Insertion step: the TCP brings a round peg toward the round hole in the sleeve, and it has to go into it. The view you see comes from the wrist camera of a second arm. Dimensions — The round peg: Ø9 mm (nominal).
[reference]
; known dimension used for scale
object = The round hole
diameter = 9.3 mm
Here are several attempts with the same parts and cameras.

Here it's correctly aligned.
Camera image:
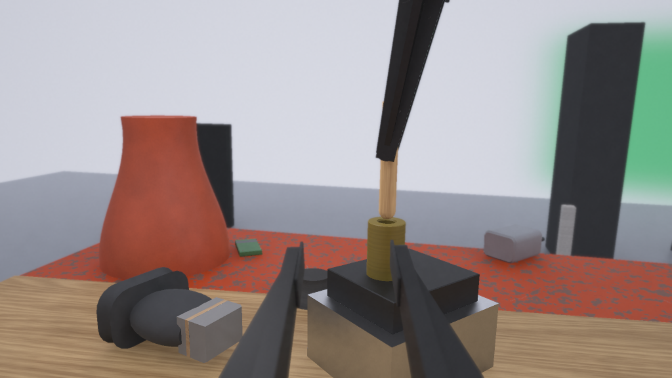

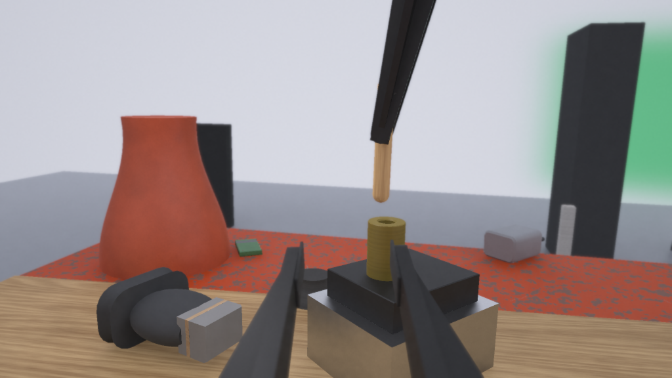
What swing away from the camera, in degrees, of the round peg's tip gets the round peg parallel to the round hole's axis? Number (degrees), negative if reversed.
0
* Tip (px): (380, 202)

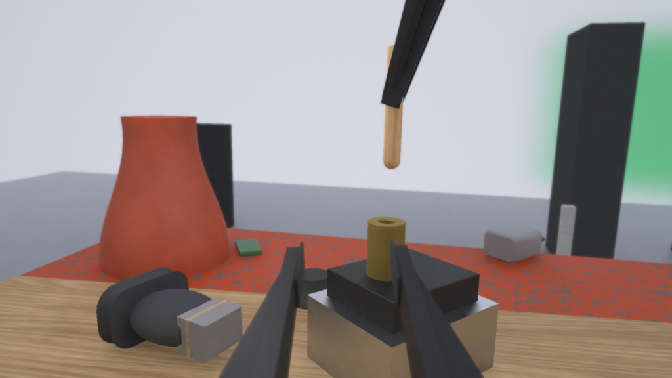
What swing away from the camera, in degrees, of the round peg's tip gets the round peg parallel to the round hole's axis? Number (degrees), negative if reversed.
7
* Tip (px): (391, 169)

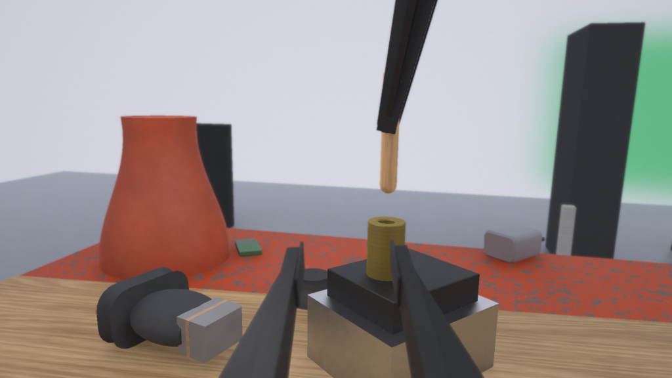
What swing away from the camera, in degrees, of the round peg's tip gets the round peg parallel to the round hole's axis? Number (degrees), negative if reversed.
0
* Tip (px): (387, 193)
